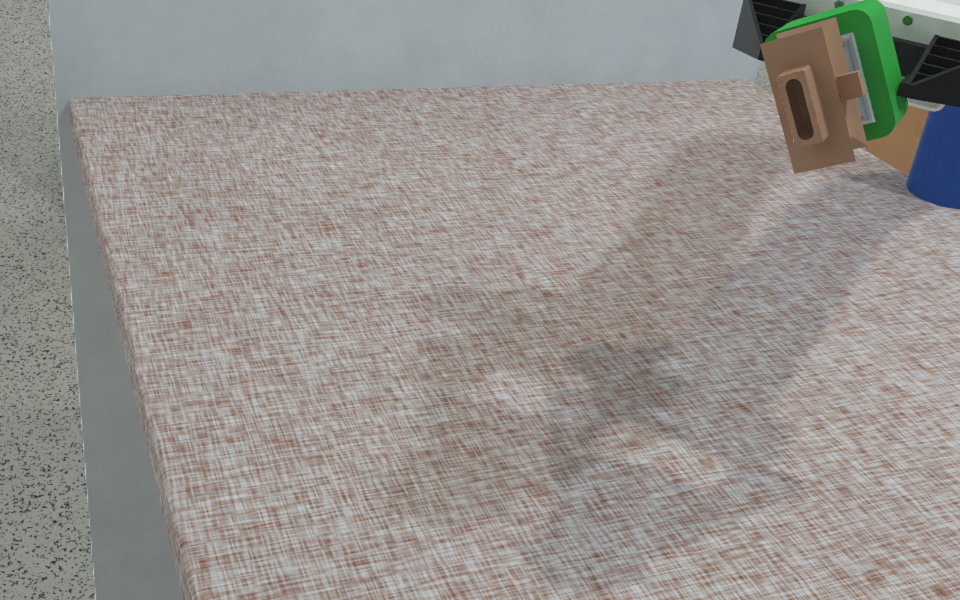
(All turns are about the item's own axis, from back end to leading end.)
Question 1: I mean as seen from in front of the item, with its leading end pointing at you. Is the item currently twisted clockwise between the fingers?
No
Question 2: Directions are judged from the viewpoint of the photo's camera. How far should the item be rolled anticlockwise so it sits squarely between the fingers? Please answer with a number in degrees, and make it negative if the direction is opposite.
-29
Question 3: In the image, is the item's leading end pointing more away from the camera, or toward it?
Toward
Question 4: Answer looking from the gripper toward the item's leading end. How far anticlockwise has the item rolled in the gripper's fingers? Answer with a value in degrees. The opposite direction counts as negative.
-29
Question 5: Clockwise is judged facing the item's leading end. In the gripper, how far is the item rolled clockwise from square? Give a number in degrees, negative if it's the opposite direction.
-29
